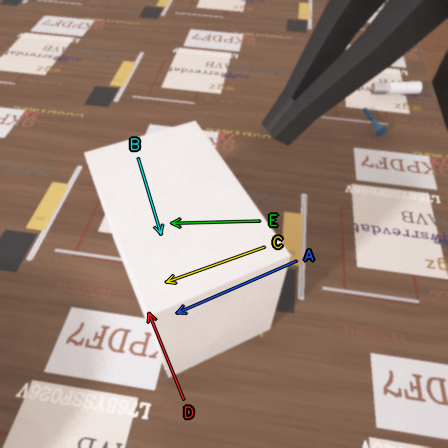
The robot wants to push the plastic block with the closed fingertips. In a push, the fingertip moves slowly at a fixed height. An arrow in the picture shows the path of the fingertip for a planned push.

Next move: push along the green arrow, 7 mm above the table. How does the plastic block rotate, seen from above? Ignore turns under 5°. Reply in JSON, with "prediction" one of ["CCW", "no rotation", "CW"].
{"prediction": "CCW"}

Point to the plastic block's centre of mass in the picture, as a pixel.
[182, 246]
